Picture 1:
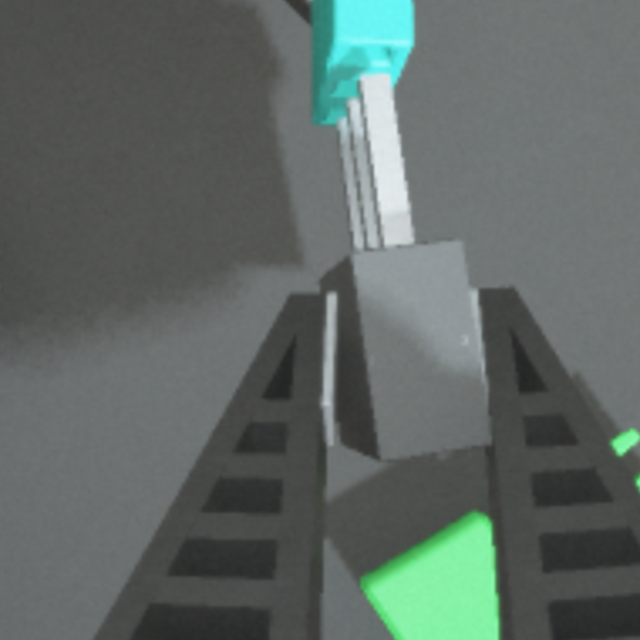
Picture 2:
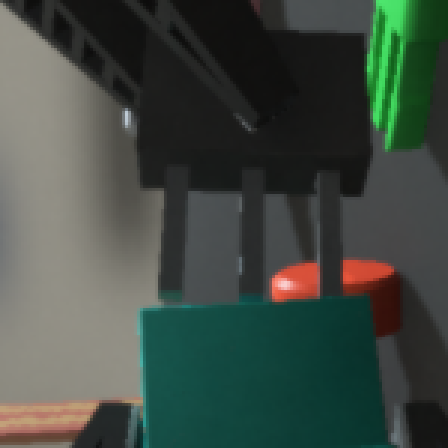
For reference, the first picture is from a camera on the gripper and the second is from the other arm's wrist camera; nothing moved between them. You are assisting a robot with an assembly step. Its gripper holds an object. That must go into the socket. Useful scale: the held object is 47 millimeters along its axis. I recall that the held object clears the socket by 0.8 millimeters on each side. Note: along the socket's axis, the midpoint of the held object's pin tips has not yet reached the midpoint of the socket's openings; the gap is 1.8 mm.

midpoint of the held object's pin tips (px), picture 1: [359, 100]
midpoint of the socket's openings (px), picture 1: [357, 89]
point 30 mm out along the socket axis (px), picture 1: [360, 307]
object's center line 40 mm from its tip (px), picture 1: [401, 395]
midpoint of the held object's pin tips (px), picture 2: [250, 298]
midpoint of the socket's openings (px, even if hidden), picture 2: [254, 309]
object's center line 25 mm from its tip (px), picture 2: [253, 158]
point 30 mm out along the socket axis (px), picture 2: [239, 129]
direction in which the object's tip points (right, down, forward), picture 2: [-0.01, 0.76, -0.65]
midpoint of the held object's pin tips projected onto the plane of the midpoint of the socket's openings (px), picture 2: [251, 310]
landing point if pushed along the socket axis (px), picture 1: [359, 88]
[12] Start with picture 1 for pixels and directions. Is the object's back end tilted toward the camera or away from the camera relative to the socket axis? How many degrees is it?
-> away, 7 degrees
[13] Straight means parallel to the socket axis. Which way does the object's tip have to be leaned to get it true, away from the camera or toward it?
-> Away
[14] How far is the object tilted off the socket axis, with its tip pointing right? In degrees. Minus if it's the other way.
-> -7
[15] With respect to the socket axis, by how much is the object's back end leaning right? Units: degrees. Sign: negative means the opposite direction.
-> 7
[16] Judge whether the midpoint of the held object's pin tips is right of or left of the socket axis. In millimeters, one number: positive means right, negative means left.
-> 0.3
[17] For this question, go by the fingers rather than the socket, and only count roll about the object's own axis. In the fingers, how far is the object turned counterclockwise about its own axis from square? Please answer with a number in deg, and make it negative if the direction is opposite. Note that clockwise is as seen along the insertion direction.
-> -10
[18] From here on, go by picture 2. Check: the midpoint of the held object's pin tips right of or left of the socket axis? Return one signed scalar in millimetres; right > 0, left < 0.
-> -0.3
